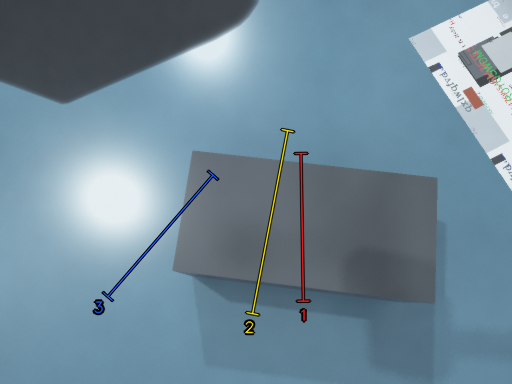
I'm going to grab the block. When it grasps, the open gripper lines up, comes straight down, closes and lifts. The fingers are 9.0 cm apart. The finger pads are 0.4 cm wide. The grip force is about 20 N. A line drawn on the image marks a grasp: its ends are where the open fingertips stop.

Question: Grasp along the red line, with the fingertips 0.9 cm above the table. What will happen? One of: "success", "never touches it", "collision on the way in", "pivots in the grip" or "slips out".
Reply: success
